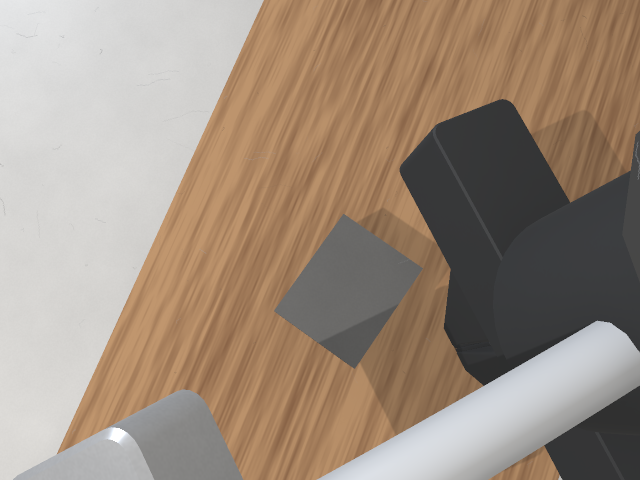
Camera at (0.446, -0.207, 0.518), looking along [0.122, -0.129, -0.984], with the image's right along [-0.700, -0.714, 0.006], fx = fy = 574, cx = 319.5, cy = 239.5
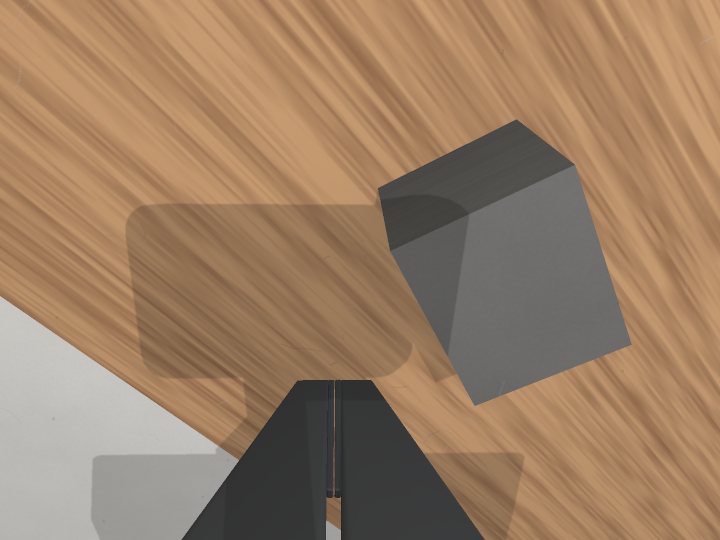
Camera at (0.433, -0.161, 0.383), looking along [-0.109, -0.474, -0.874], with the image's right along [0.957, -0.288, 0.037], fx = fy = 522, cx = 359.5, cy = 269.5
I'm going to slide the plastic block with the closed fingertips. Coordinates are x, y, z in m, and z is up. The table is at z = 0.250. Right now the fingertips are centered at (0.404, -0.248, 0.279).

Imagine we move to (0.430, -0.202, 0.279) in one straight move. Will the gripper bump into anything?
Yes

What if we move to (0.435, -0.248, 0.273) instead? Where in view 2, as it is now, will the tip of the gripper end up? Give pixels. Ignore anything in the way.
(448, 339)

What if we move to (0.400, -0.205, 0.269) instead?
(262, 226)

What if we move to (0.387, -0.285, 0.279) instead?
(317, 490)

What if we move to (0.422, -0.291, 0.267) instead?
(432, 445)
